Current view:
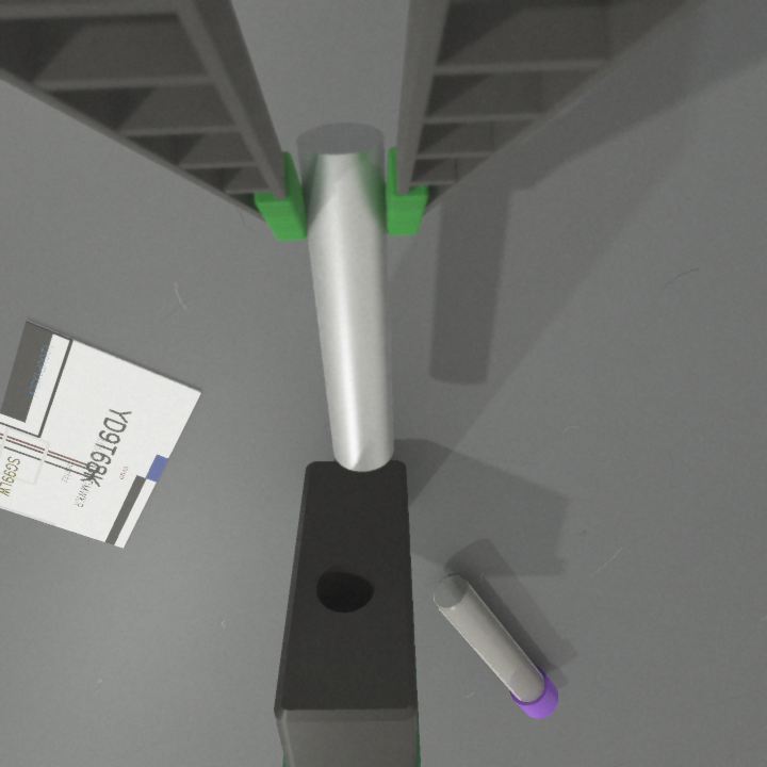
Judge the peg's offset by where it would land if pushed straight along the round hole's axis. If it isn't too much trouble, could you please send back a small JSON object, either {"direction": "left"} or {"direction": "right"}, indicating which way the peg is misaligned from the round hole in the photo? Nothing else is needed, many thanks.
{"direction": "right"}

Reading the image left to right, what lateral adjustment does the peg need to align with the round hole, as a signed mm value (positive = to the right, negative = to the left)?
-6.6 mm

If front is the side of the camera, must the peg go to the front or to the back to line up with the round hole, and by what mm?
To the front, 14.3 mm.

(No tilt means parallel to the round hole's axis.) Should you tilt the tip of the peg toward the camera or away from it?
toward

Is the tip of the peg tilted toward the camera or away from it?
away
